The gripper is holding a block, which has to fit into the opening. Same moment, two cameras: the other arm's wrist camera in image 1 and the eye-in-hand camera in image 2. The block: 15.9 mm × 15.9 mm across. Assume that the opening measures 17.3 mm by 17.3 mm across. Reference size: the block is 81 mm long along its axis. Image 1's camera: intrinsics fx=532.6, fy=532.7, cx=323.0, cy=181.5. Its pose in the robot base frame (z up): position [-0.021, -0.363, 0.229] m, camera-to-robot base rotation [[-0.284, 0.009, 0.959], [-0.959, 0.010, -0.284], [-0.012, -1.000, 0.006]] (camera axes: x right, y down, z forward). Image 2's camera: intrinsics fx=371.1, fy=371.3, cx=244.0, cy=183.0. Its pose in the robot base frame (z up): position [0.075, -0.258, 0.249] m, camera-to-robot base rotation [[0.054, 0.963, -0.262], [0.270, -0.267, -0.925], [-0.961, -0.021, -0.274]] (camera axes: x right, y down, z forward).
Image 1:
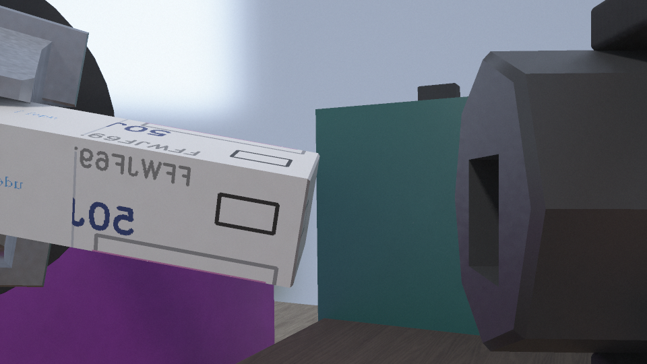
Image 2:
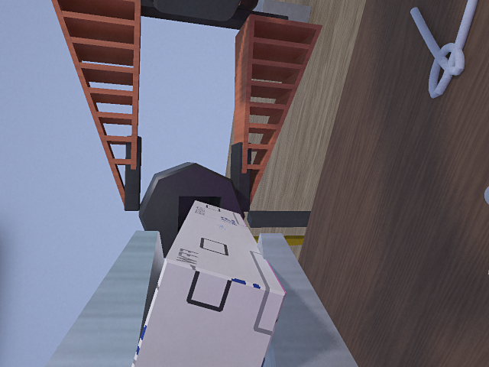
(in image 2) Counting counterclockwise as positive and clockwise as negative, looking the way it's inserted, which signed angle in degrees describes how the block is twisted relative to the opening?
-15°
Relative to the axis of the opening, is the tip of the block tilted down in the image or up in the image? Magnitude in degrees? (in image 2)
down, 1 degree
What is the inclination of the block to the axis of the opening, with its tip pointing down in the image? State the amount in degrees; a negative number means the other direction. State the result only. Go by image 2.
1
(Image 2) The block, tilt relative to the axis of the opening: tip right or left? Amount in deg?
right, 10 degrees
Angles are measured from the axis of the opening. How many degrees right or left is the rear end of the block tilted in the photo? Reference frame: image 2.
10° left.
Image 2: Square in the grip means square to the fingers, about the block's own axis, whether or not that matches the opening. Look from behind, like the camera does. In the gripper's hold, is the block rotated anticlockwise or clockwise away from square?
It's rotated clockwise by 16 degrees.
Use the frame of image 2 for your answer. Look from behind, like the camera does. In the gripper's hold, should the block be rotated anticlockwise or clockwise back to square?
It should be rotated anticlockwise by 16 degrees.
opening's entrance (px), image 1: (482, 216)
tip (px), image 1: (307, 216)
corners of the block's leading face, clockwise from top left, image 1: (320, 153), (305, 245), (292, 288), (310, 179)
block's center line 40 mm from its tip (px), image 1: (47, 169)
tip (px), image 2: (210, 229)
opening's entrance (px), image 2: (199, 217)
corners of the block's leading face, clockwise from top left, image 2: (195, 200), (239, 213), (225, 257), (181, 244)
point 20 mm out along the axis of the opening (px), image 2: (207, 226)
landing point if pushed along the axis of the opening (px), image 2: (199, 217)
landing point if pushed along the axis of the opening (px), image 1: (481, 216)
